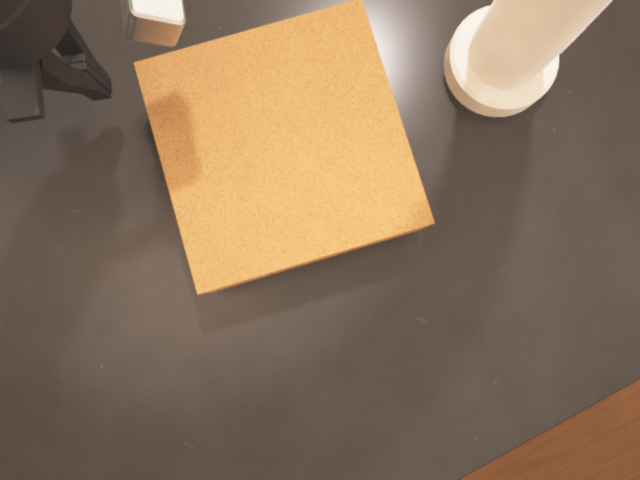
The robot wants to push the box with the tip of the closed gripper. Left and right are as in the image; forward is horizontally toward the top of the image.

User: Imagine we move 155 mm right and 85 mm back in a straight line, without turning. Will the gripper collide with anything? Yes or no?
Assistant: Yes
